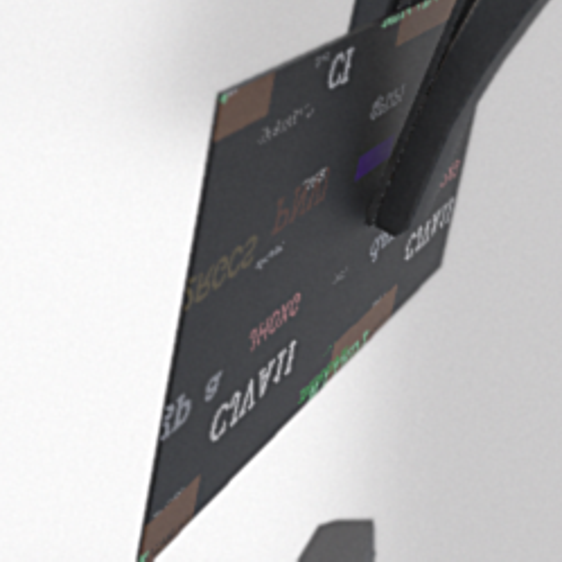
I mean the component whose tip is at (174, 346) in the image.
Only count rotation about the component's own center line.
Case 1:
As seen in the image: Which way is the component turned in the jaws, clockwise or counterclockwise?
counterclockwise
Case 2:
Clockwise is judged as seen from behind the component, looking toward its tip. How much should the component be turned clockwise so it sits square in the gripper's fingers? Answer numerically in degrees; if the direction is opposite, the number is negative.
-9.6
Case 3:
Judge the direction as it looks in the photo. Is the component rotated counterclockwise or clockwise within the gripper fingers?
counterclockwise
